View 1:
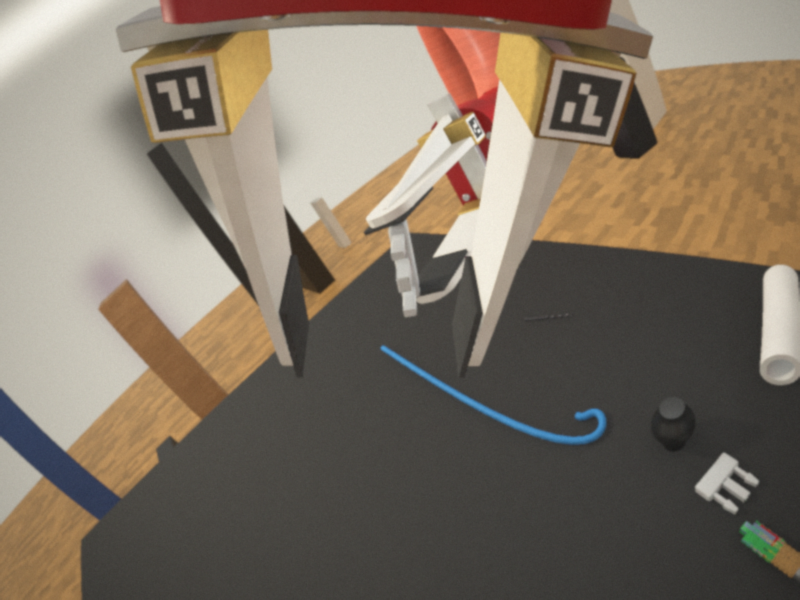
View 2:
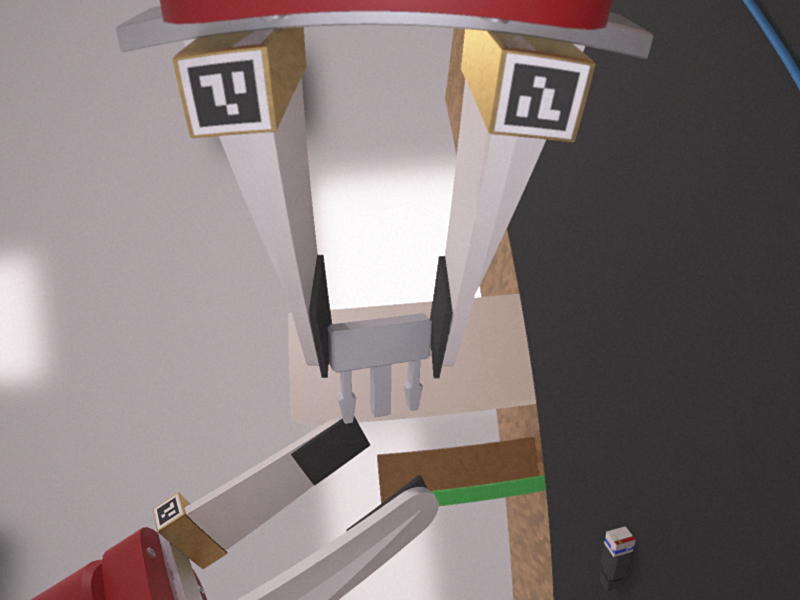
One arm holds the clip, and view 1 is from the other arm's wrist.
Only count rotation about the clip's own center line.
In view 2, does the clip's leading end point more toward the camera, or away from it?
away

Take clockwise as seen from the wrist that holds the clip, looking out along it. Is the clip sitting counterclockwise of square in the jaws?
yes

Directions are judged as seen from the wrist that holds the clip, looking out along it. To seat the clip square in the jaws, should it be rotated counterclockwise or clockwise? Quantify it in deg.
clockwise, 18°

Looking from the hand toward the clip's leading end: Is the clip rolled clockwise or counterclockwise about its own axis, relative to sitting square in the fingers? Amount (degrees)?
counterclockwise, 18°
